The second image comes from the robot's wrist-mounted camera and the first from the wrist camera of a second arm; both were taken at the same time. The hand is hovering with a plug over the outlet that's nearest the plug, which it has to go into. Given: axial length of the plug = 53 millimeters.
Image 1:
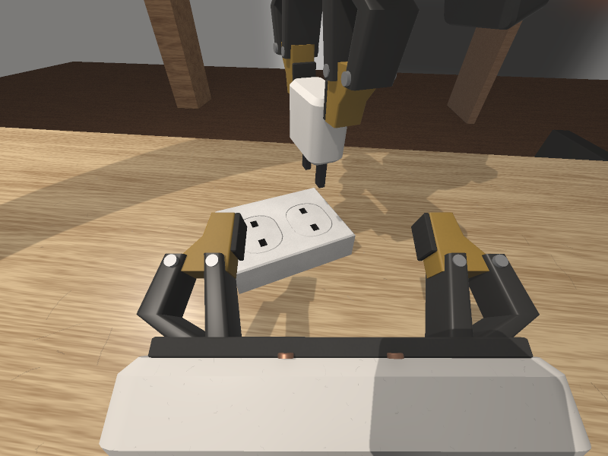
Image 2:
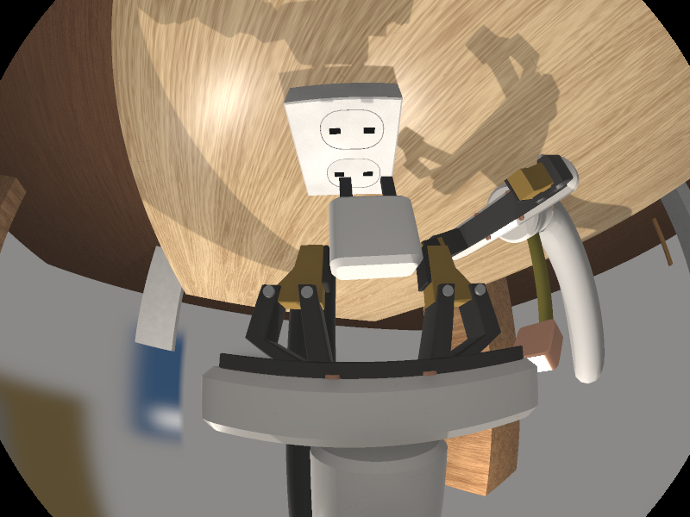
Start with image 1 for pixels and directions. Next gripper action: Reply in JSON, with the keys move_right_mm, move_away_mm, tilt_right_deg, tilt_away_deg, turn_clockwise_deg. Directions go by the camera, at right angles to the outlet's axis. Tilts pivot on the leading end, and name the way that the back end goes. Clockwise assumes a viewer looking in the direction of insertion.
{"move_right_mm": -1.9, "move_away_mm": 6.9, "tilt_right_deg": -1, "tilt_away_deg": 3, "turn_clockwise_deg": -2}
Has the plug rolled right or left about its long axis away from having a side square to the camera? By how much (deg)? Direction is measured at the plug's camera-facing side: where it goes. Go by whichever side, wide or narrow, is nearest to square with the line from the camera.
26 degrees right
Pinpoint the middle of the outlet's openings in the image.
(308, 218)
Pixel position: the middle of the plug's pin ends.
(312, 176)
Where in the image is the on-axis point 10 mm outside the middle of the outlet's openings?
(309, 208)
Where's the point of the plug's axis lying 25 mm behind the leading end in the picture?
(315, 140)
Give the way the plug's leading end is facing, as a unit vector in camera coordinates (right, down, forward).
[-0.03, 0.70, 0.71]
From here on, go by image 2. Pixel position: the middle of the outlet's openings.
(352, 130)
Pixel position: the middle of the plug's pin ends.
(365, 178)
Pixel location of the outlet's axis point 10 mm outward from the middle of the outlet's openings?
(352, 139)
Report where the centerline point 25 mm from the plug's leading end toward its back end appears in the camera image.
(370, 216)
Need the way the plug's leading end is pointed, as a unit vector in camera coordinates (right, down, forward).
[-0.05, -0.91, 0.41]
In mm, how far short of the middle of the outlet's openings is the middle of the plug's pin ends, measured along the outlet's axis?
42.7 mm
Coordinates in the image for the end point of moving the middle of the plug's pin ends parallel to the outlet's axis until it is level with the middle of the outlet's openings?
(362, 132)
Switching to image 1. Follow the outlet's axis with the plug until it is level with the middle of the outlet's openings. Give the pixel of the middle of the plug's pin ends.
(310, 224)
